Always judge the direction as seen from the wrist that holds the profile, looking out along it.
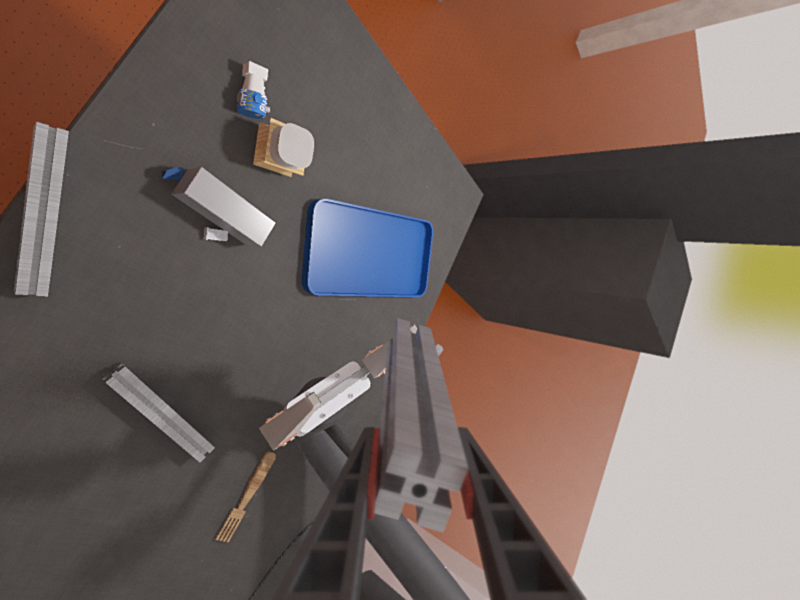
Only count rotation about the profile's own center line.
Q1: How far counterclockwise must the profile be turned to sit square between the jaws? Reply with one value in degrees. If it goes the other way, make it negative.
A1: 18

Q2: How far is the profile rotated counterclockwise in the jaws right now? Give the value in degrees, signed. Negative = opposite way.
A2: -18
